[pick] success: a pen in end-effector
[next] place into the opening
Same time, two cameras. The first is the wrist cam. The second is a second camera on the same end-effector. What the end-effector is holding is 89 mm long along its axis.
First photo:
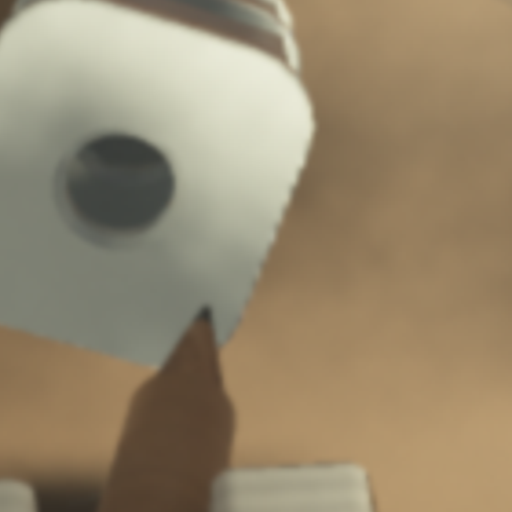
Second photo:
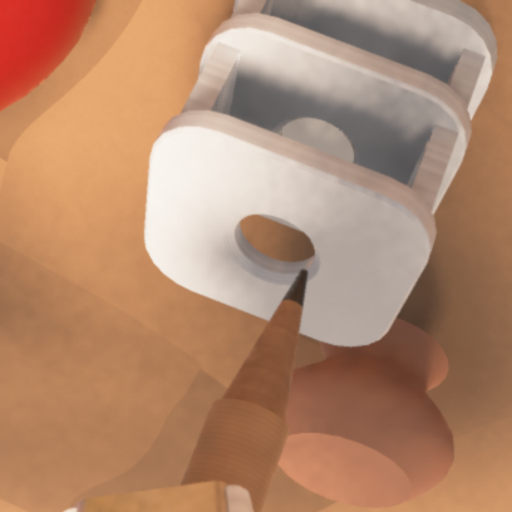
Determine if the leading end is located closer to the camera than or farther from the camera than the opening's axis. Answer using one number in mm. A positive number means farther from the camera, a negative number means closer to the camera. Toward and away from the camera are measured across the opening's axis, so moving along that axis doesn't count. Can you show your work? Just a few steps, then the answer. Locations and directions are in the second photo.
The second photo: leading end at [304, 271], opening at [271, 250]
The first photo: leading end at [206, 308], opening at [119, 190]
Let g be the gap along the axis, d the offset away from the second photo's camera, and s the offset to the right in the second photo
s ≈ 4.5 mm
In the second photo it looks 0.6 mm out along the axis: 0.8 g + 0.61 d - 0.01 s = 0.6
In the first photo it looks 9.5 mm across the axis (right is positive): -0.98 d - 0.2 s = 9.5
Solving: g = 8.9 mm, d = -10.6 mm
Final answer: -10.6

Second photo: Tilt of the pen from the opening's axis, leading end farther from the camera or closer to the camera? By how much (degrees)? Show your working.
Leading end at [304, 271]
20 mm back along its center line: [246, 430]
If it were straight, that would be at [243, 420]
The difference has a component of 8.3 px farther from the camera
At about 4.36 px/mm, that's 8.3 / 4.36 = 1.9 mm
Its tail end leans asin(1.9 / 20) = 5° that way, so its leading end points closer to the camera
Final answer: closer, 5°
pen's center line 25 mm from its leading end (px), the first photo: [172, 461]
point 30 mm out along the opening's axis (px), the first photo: [96, 344]
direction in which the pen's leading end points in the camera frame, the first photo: [0.14, -0.52, 0.85]
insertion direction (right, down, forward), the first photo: [0.04, -0.52, 0.85]
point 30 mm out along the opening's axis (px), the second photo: [184, 451]
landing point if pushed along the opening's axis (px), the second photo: [328, 212]
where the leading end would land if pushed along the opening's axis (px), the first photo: [206, 266]
